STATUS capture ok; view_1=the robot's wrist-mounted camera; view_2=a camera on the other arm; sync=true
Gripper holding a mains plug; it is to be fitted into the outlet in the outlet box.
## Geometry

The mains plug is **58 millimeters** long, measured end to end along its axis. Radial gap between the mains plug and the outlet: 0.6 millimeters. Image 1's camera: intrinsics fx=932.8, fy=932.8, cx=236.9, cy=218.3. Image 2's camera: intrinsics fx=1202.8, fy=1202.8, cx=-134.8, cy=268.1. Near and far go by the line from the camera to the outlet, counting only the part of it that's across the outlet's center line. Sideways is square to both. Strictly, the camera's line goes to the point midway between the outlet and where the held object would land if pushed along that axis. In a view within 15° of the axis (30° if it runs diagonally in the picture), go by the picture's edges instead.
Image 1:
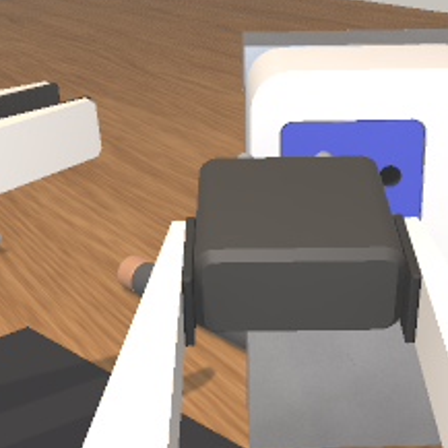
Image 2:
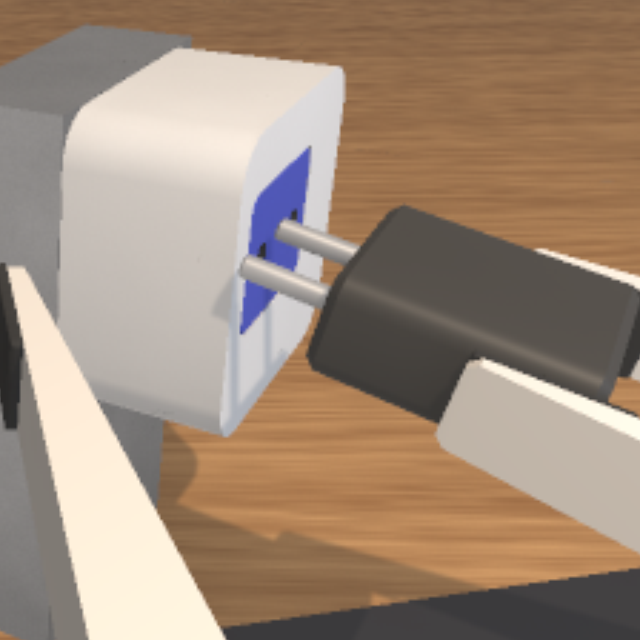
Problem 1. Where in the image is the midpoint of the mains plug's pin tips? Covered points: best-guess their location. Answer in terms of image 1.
(284, 159)
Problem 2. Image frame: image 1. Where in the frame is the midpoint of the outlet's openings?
(351, 177)
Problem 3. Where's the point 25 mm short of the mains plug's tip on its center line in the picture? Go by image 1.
(290, 210)
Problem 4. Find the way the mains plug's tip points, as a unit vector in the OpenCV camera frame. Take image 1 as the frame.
[-0.01, -0.51, 0.86]
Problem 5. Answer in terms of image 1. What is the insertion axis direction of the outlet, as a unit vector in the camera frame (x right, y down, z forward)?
[-0.02, -0.34, 0.94]
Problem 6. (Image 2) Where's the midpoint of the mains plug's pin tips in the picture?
(261, 245)
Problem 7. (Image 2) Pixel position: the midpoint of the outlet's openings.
(277, 238)
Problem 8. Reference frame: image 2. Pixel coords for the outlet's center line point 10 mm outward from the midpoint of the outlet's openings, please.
(329, 249)
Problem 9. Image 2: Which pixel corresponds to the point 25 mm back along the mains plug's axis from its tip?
(400, 299)
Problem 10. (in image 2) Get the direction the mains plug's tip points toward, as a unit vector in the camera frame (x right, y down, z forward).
[-0.81, -0.38, 0.45]
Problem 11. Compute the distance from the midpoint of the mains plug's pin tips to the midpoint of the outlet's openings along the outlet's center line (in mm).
2
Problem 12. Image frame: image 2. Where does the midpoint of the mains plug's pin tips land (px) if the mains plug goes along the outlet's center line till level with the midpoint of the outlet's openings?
(250, 243)
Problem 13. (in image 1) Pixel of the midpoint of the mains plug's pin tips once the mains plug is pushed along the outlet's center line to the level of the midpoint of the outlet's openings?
(283, 157)
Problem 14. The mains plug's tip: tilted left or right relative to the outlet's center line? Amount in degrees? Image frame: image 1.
4.3° right
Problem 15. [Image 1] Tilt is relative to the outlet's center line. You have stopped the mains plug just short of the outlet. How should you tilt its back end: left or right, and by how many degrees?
Right, 4.3°
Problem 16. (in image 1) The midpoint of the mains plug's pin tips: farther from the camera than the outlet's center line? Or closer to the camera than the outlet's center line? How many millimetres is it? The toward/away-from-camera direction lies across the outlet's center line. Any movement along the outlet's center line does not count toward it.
11 mm closer
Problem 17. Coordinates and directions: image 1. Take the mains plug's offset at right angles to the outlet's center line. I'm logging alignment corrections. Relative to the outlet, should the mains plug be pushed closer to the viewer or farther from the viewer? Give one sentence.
It should be pushed farther from the viewer.
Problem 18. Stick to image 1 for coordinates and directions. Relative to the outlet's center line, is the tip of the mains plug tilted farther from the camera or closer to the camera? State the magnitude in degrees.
9.8° closer
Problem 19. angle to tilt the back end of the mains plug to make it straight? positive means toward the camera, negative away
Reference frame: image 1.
+9.8°
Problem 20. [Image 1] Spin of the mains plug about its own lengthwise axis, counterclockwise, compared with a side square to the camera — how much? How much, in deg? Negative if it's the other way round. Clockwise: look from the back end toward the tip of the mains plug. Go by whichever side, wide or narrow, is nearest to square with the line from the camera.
-6.4
